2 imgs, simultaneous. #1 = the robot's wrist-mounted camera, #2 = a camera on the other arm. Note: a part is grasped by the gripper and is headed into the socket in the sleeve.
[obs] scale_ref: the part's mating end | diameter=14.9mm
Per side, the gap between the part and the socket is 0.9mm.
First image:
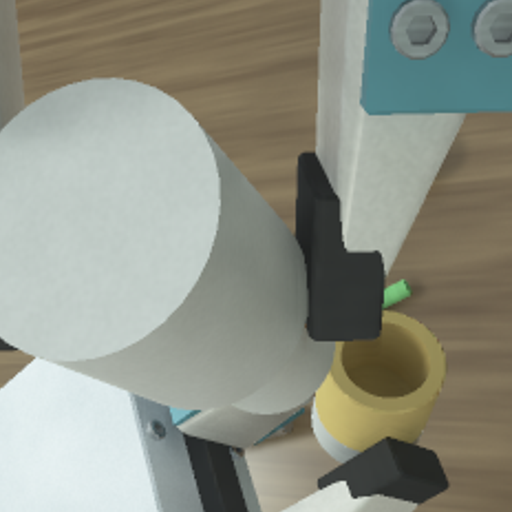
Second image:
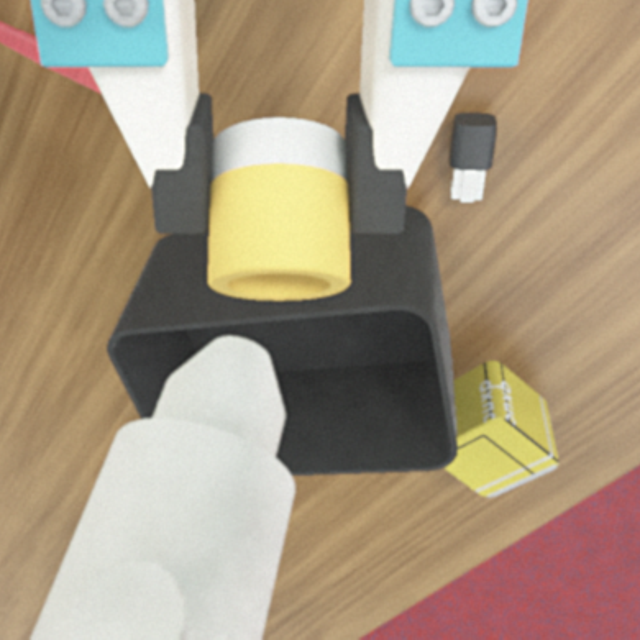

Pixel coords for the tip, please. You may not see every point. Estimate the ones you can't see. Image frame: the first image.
x=294, y=364
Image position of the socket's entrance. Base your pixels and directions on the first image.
x=385, y=359
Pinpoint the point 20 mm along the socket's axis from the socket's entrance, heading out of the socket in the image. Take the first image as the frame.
x=405, y=295
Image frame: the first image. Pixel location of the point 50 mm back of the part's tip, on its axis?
x=185, y=288
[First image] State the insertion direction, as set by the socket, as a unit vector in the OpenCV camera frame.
[0.00, 0.53, 0.85]
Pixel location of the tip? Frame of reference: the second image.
x=240, y=355
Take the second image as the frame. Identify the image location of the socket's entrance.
x=279, y=285
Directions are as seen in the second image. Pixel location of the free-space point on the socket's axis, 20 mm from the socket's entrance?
x=279, y=413
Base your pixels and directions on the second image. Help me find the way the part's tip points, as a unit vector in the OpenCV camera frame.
[0.23, -0.72, 0.66]
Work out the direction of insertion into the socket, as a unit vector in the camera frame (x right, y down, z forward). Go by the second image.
[0.00, -0.96, 0.28]
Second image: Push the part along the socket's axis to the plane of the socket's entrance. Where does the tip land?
x=241, y=251
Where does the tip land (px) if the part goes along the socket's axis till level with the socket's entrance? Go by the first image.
x=288, y=405
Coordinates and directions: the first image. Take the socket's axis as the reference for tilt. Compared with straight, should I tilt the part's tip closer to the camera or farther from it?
Closer to the camera.
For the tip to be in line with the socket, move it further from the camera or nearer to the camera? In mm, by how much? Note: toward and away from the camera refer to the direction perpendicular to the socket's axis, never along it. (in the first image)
further, 15 mm
